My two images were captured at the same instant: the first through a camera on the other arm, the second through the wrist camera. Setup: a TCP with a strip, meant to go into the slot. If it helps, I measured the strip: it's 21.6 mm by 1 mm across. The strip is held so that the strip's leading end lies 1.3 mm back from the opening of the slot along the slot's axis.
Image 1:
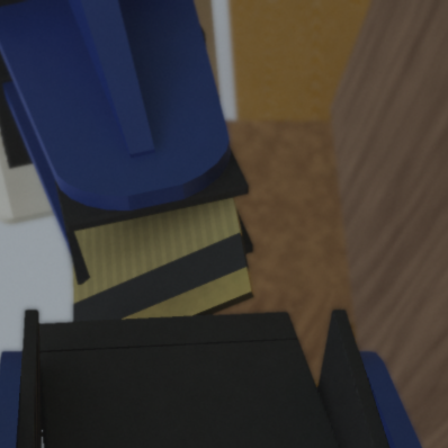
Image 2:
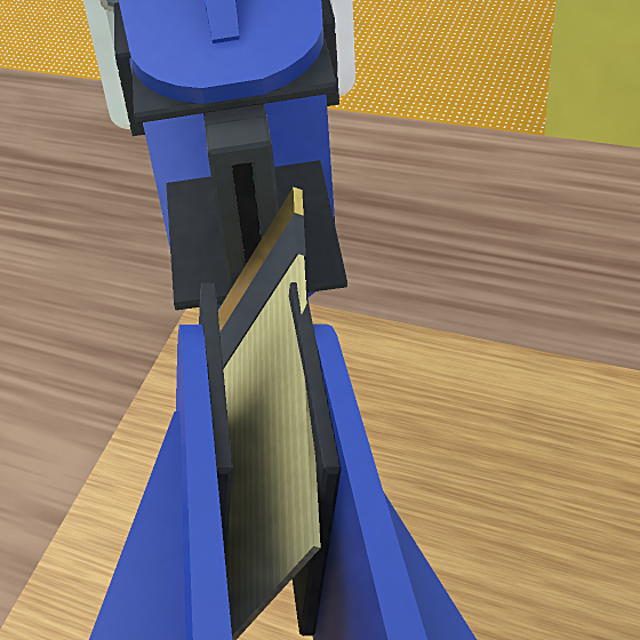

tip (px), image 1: [161, 331]
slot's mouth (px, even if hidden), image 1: [161, 338]
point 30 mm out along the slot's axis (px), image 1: [128, 193]
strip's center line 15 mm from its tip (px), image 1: [152, 244]
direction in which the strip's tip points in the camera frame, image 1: [0.01, 0.69, -0.72]
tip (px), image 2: [254, 258]
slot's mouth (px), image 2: [253, 250]
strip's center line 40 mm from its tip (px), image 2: [258, 584]
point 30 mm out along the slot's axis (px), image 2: [282, 458]
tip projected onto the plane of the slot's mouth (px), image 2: [253, 251]
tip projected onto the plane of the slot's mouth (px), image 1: [163, 338]
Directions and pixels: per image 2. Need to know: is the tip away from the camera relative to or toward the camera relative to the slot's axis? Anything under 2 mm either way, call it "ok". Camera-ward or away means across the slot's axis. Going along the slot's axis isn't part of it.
ok
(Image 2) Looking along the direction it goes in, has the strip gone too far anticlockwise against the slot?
No
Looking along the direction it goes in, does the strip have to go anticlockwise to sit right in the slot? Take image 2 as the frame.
Yes
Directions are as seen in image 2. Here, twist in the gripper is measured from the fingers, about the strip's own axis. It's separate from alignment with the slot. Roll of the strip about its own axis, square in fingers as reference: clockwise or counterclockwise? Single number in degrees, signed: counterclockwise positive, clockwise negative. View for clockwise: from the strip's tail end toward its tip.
-20
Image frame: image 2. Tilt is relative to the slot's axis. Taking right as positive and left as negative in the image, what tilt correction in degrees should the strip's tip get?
-5°
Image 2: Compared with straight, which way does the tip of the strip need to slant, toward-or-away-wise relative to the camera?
Away from the camera
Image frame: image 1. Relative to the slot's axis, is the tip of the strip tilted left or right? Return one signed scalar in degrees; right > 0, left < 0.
-5
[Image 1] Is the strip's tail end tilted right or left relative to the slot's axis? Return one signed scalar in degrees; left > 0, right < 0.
-5
